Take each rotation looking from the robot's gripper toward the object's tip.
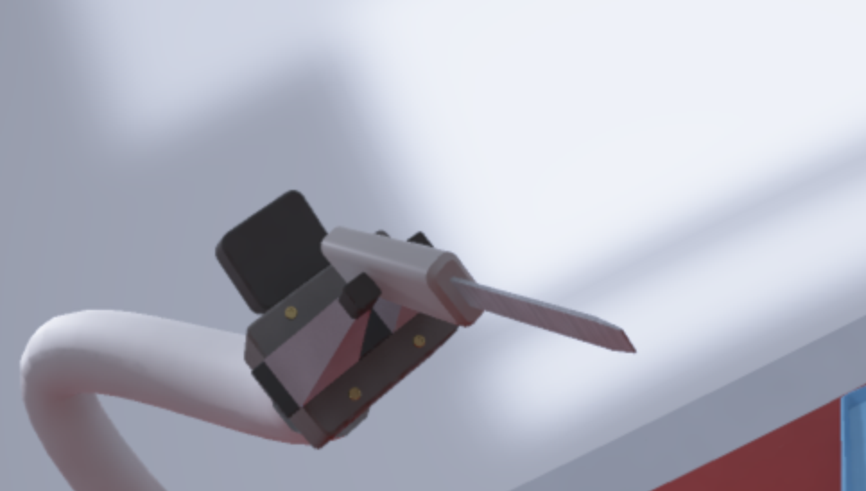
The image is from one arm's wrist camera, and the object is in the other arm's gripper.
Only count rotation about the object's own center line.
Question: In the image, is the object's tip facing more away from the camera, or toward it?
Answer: toward
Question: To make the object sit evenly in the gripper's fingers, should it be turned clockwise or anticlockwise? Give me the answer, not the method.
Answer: anticlockwise
